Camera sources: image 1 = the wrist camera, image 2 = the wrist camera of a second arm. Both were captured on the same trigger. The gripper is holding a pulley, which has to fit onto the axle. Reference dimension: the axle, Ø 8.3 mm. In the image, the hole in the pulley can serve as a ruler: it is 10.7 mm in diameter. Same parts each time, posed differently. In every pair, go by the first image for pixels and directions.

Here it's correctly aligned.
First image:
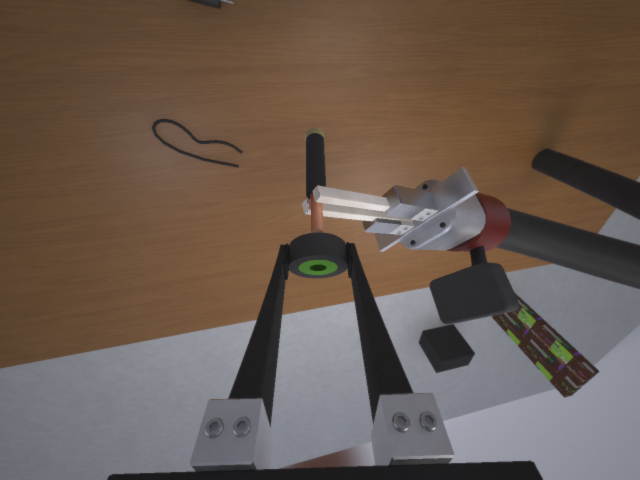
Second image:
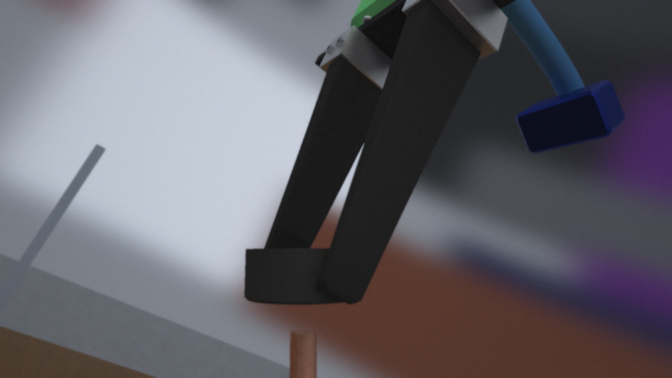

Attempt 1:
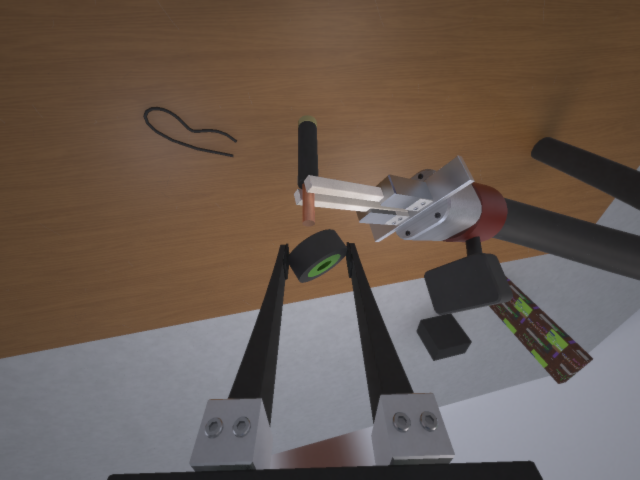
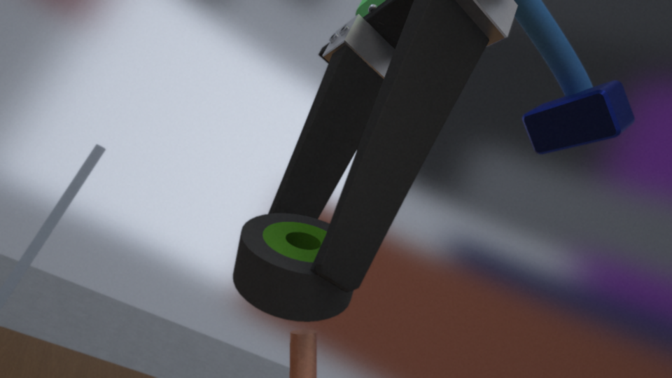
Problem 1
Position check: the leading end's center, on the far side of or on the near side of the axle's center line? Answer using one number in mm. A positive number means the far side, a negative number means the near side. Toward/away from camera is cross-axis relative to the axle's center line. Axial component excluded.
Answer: 4.7
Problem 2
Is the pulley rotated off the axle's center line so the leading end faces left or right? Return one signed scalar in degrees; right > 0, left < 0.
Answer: -31
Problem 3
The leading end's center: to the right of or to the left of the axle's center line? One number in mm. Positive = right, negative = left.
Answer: 1.6
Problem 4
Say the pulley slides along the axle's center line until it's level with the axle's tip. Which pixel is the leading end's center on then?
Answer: (311, 226)
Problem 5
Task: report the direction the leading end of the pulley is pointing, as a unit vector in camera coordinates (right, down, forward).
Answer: [-0.54, -0.78, 0.33]
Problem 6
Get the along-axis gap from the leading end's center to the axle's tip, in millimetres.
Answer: 14.6 mm
